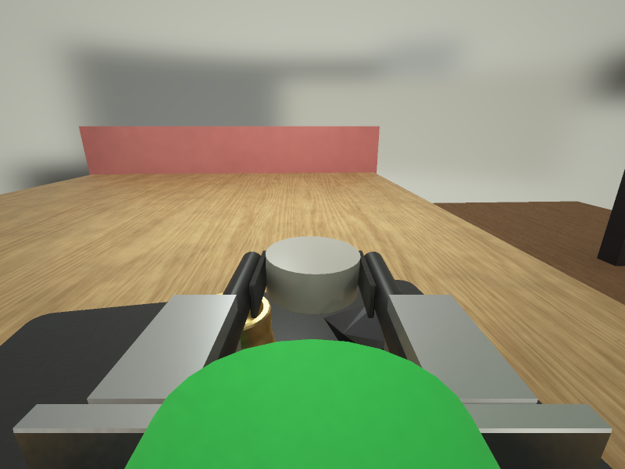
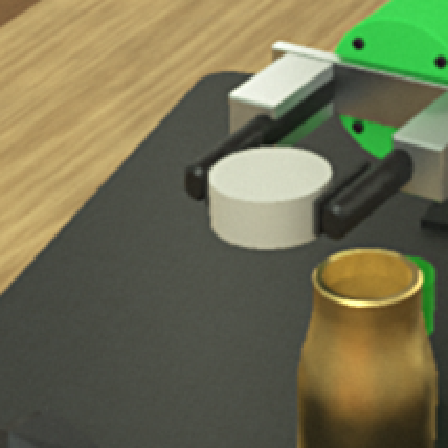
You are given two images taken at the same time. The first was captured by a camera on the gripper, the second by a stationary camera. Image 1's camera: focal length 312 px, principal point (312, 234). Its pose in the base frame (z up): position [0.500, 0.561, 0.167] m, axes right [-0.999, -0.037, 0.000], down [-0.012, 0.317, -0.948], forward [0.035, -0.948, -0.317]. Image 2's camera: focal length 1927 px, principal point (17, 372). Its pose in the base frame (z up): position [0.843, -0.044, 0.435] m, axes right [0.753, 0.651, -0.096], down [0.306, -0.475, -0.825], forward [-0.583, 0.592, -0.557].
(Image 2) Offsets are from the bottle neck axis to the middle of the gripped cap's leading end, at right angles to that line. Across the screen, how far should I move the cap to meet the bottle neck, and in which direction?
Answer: 32.2 mm to the right
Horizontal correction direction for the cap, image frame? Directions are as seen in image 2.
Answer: right
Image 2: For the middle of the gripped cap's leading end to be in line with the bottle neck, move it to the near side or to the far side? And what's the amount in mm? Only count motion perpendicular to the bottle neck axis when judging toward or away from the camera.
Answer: near side, 19.8 mm
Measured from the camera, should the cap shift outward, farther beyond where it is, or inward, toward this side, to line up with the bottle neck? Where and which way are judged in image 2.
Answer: Inward
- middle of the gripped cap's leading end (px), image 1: (311, 288)
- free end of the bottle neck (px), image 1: (231, 308)
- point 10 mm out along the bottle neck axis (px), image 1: (229, 289)
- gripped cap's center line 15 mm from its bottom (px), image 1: (312, 258)
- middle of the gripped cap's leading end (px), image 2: (271, 220)
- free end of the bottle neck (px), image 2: (367, 275)
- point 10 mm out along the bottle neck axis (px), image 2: (367, 249)
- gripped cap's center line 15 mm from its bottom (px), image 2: (270, 181)
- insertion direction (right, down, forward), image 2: [0.10, 0.83, 0.56]
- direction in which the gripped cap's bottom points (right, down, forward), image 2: [0.10, 0.84, 0.53]
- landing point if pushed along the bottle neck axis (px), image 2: (272, 247)
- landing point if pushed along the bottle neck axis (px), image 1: (311, 308)
